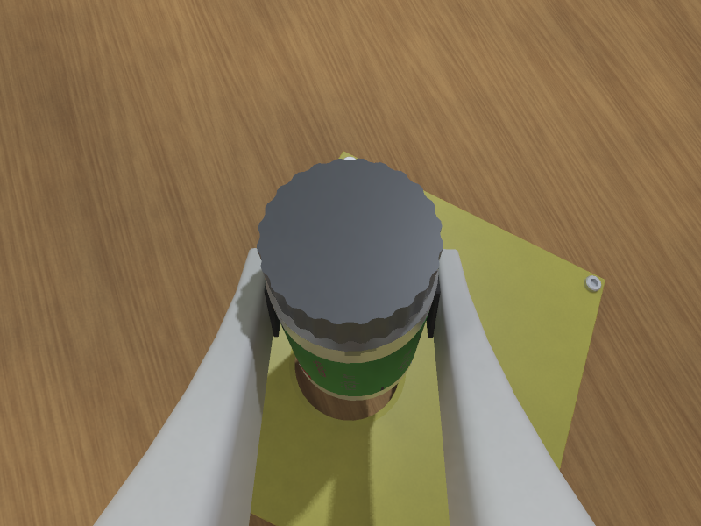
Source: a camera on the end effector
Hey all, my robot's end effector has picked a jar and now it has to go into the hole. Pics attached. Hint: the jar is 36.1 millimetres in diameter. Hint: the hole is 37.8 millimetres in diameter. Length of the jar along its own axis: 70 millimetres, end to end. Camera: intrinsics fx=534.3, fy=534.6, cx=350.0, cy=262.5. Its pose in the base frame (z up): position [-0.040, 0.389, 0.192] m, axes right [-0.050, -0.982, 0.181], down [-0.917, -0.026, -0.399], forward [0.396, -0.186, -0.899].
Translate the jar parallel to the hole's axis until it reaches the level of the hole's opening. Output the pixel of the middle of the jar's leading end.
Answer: (339, 363)
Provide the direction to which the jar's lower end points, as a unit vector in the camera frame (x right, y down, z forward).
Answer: [0.02, 0.41, 0.91]
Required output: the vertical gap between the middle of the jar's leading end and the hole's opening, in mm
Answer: 29 mm
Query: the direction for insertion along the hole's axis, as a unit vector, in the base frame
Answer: [0.00, 0.00, -1.00]
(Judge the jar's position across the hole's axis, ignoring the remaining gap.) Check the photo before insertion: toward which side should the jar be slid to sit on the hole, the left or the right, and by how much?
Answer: The right, 3 mm
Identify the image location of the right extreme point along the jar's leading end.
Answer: (408, 340)
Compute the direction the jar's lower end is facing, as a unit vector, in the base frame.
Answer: [-0.02, -0.20, -0.98]
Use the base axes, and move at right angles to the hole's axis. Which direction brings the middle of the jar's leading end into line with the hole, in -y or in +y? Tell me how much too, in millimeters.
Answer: -y, 3 mm
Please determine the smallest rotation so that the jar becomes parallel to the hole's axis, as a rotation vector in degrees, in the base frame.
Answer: [12, -1, 0]
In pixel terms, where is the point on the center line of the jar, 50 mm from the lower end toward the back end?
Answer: (351, 276)
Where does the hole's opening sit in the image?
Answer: (348, 364)
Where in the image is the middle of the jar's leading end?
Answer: (355, 341)
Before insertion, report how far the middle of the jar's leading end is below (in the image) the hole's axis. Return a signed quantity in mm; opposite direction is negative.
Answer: 0
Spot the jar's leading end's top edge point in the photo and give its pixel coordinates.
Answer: (355, 291)
